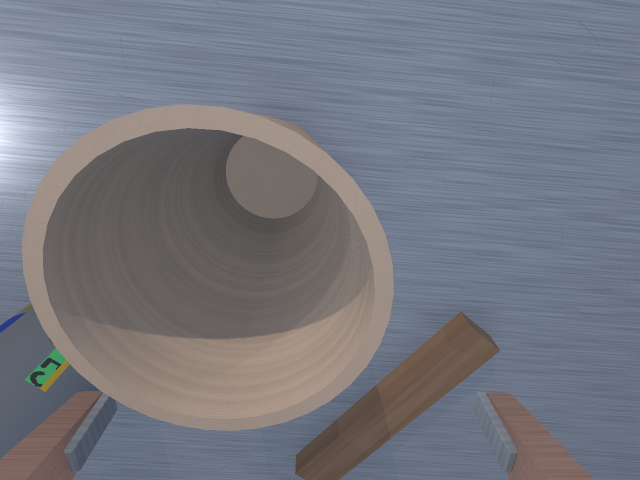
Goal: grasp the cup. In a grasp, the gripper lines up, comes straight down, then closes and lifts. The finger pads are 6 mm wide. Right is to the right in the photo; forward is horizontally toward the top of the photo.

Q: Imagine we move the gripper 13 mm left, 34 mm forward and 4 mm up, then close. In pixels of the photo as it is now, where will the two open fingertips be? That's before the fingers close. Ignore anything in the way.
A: [15, 287] and [446, 291]

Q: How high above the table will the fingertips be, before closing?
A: 98 mm

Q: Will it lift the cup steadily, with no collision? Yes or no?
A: Yes

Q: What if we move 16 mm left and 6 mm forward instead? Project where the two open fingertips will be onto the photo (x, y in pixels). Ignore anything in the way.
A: [46, 381] and [414, 382]

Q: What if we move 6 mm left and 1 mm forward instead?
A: [93, 397] and [453, 398]

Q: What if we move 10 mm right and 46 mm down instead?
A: [205, 302] and [453, 304]

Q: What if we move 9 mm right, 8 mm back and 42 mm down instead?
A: [199, 328] and [449, 330]
